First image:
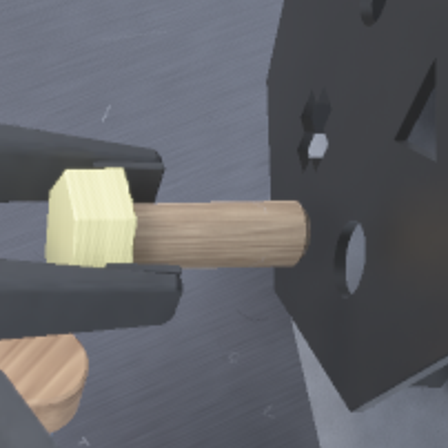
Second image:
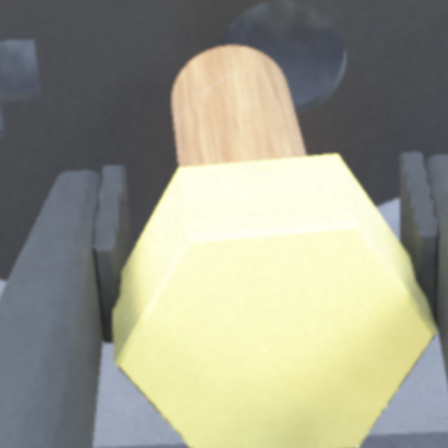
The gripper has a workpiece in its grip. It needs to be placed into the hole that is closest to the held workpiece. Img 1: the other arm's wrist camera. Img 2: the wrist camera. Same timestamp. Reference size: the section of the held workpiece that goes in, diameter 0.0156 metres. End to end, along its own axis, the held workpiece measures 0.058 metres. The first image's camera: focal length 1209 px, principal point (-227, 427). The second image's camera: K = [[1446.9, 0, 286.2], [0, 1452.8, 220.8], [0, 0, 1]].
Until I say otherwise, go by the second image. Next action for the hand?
Swing the workpiece's tail end 5° left, pivoting on its tip. Shift the workpiece 7.4 mm right. Then push it straight in.
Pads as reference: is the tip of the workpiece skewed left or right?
Left
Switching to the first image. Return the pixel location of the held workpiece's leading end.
(300, 233)
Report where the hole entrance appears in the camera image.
(349, 258)
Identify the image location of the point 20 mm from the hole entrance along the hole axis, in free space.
(262, 255)
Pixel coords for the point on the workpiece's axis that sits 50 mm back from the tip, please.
(91, 237)
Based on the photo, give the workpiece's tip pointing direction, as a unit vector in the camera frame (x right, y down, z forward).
[1.00, -0.02, -0.01]
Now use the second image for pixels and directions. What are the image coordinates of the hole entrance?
(282, 59)
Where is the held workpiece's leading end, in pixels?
(229, 92)
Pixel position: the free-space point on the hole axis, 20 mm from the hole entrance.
(287, 128)
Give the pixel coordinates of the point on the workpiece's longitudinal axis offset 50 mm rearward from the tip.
(269, 307)
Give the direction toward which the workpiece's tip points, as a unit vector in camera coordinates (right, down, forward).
[-0.12, -0.52, 0.84]
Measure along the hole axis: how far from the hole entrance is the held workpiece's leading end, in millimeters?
10.1 mm
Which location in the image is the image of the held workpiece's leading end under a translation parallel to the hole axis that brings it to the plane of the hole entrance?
(229, 59)
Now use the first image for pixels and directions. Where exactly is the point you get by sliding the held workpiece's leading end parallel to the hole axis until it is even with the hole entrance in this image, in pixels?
(343, 234)
